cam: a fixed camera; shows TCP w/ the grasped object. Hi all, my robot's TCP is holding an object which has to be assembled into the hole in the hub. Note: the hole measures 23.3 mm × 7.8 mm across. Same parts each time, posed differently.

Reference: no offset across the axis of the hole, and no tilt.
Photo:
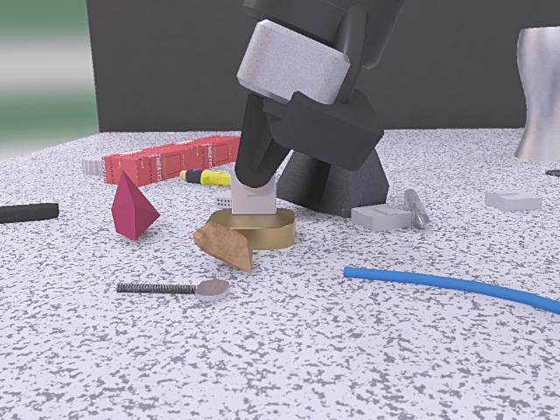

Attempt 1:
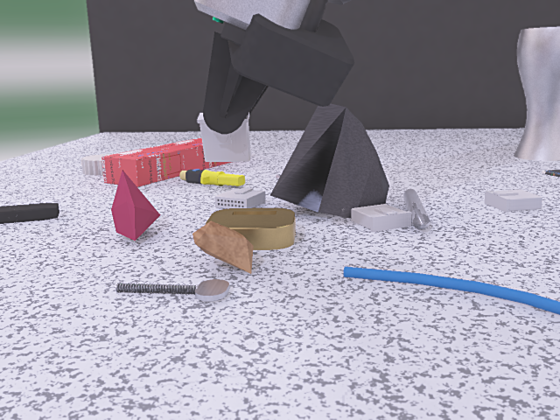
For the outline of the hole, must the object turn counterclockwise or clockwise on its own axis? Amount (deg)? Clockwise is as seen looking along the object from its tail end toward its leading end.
1° counterclockwise

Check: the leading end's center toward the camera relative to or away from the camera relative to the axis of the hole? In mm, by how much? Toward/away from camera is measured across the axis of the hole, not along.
2 mm toward

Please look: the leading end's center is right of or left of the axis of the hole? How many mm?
12 mm left

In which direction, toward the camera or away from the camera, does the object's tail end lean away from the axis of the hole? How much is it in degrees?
20° toward

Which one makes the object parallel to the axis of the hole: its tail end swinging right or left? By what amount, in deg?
3° right

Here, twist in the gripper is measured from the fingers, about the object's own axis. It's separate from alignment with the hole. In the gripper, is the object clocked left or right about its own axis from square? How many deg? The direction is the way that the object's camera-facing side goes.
0°

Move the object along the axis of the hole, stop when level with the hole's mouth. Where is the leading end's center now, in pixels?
(230, 214)

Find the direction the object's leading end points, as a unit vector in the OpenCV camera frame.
[0.05, 0.83, 0.56]

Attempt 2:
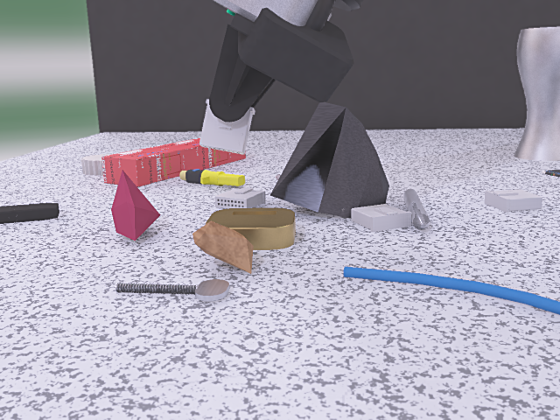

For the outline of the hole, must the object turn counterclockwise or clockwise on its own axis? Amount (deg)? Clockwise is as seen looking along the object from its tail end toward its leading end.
4° counterclockwise

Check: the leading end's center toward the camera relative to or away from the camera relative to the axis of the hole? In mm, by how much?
3 mm away

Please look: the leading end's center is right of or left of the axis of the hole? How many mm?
16 mm left

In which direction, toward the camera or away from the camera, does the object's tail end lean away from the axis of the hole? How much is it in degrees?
15° away

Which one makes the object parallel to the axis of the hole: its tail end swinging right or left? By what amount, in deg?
14° left

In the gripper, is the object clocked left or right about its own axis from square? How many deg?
1° left

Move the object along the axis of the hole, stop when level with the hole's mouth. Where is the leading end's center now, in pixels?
(224, 212)

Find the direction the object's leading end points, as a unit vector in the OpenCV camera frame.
[-0.20, 0.98, -0.02]

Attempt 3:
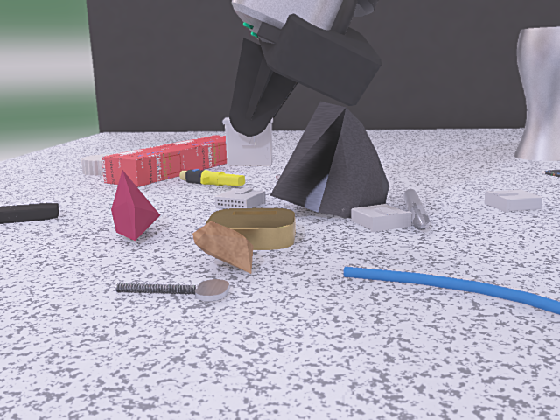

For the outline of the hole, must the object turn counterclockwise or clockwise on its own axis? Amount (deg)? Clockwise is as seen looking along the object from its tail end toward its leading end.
2° counterclockwise

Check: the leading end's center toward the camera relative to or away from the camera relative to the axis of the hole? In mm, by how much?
2 mm away

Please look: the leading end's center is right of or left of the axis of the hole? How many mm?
1 mm left

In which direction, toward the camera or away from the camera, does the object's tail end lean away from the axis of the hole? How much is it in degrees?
5° toward

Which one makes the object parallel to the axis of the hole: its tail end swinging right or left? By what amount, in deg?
1° right

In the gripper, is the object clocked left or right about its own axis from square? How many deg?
2° left

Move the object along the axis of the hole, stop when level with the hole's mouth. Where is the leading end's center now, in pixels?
(251, 212)

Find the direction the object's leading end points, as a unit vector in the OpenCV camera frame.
[0.03, 0.94, 0.33]

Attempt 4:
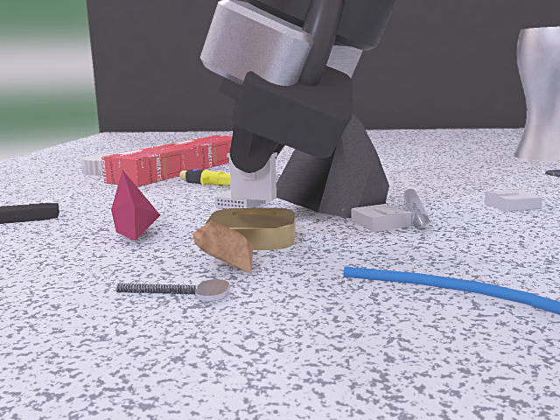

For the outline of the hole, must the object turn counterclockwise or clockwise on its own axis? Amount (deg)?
17° counterclockwise

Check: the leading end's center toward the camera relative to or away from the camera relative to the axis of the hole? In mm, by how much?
2 mm toward

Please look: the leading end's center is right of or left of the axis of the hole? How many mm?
0 mm

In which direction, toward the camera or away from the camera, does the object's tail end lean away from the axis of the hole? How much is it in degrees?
2° away

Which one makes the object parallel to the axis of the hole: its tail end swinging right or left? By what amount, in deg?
0°

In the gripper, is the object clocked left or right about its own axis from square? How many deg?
0°

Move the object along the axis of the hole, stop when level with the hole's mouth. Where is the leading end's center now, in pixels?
(254, 214)

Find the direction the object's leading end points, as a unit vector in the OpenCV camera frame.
[0.03, 0.97, 0.22]

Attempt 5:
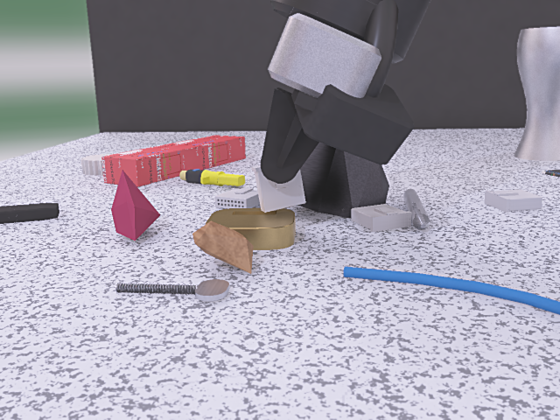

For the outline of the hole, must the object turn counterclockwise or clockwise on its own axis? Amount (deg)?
22° clockwise

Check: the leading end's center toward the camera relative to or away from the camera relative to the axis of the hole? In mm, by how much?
0 mm

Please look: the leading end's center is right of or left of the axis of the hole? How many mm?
15 mm right

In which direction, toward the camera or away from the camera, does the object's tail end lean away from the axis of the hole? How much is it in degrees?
3° away

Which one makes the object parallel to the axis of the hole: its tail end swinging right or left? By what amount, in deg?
9° right

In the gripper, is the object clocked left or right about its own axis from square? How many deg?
22° right

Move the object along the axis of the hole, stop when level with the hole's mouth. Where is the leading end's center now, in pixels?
(283, 212)

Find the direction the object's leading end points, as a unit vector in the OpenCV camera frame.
[0.17, 0.96, 0.20]
